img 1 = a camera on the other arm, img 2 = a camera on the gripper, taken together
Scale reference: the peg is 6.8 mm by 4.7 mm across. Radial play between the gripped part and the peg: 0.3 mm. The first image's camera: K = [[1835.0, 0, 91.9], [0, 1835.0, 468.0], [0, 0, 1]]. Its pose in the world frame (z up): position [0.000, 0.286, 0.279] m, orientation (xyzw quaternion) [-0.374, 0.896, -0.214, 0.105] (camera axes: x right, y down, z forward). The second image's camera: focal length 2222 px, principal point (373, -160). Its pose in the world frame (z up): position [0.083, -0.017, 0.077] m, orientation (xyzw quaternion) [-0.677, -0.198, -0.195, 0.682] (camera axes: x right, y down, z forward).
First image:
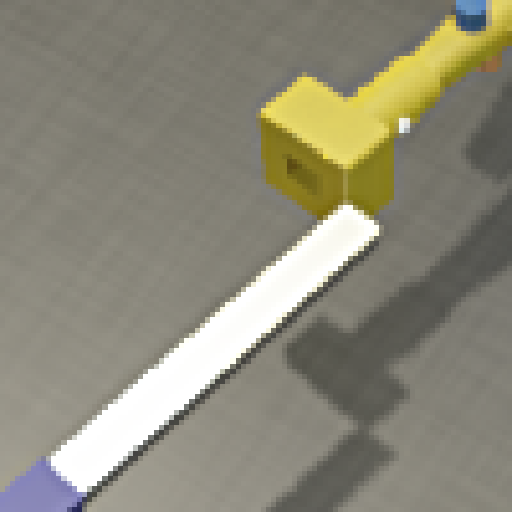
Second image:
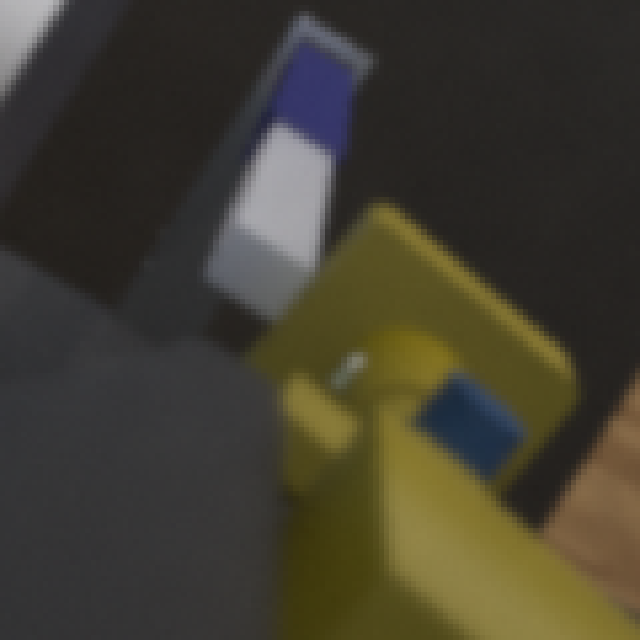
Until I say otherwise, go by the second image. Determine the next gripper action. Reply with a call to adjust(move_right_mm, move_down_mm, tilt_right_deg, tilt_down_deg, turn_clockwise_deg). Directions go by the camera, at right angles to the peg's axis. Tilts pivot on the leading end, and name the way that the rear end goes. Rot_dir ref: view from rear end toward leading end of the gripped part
adjust(-10.7, -6.7, 0, 2, -8)
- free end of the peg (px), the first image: (361, 225)
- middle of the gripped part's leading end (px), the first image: (303, 176)
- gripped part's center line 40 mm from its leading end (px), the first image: (475, 32)
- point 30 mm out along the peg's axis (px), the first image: (489, 113)
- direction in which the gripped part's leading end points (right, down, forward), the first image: [-0.73, 0.62, -0.28]
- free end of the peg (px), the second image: (258, 274)
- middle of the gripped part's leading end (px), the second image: (403, 366)
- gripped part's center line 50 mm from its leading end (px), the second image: (405, 563)
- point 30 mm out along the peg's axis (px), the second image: (231, 367)
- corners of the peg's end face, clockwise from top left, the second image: (236, 222), (314, 271), (280, 326), (202, 276)
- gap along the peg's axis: 0 mm
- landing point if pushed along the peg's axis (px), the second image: (403, 364)
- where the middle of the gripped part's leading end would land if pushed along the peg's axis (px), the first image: (300, 178)
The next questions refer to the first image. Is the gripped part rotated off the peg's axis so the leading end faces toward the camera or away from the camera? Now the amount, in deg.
away, 1 deg
